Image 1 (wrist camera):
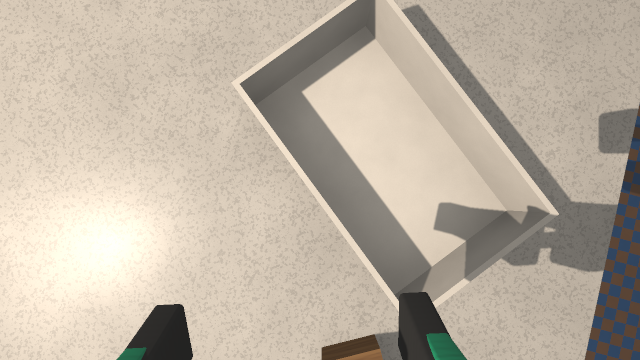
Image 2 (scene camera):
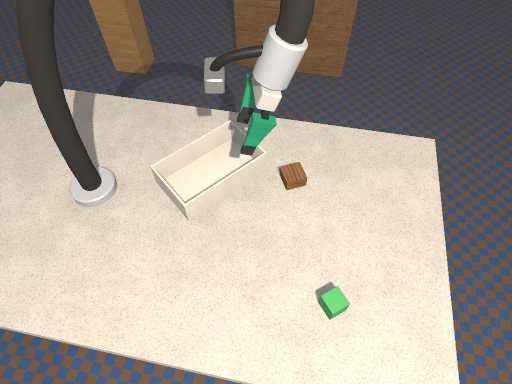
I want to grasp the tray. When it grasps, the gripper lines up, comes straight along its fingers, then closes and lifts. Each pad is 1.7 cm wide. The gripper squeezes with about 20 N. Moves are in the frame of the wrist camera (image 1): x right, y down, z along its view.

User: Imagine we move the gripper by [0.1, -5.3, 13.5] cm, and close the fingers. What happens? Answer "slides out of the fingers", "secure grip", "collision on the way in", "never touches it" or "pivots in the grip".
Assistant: secure grip
